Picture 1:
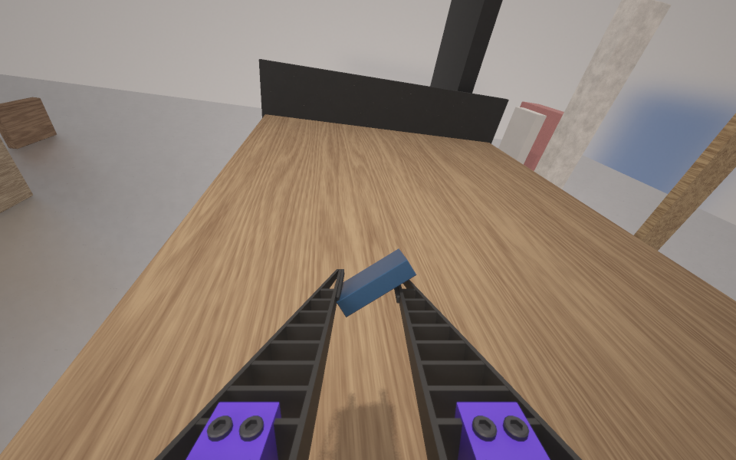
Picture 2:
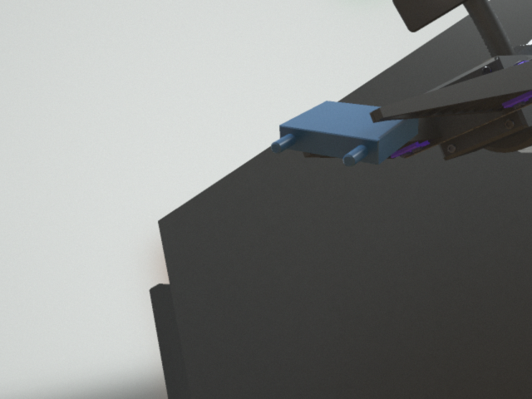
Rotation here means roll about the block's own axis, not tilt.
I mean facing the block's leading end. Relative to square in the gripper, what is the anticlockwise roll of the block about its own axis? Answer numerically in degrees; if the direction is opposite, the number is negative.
-32

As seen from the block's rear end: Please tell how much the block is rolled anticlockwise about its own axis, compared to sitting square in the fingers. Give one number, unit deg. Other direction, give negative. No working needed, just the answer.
32

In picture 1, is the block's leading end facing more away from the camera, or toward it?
Away
